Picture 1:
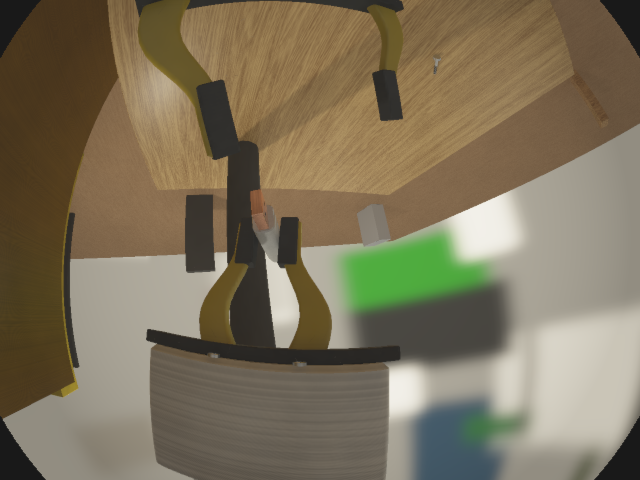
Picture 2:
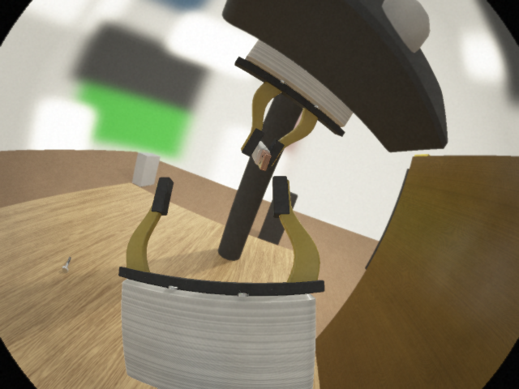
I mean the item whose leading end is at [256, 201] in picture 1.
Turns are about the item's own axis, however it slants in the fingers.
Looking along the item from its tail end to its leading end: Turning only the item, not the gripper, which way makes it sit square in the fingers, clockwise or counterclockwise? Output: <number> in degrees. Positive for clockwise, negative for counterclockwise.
-12
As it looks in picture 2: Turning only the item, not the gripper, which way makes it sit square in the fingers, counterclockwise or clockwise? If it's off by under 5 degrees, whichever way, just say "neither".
Clockwise
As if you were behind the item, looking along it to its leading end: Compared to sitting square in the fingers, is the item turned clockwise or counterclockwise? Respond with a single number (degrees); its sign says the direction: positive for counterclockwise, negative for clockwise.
-12
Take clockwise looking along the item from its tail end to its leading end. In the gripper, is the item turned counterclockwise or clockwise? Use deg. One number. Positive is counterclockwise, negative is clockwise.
-12
